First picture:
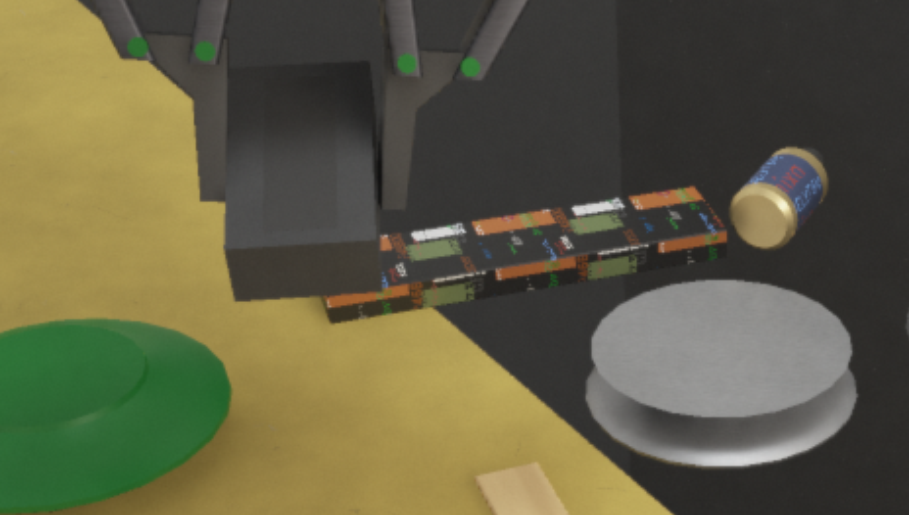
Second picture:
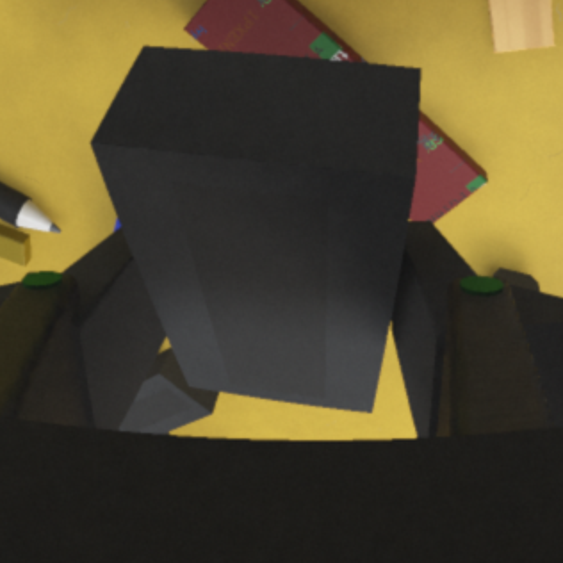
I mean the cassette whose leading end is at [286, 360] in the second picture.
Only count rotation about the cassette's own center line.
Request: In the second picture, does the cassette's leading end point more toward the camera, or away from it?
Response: Away
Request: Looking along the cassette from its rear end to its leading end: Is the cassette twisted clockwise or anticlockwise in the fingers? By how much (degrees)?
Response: 8° clockwise
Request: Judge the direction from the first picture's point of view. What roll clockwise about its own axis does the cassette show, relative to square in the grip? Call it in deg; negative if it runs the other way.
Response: -8
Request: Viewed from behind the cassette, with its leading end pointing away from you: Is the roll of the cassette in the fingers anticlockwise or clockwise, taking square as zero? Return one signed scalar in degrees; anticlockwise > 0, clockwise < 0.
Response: -8
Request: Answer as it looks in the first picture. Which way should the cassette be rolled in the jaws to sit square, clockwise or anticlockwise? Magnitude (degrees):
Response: 8° clockwise
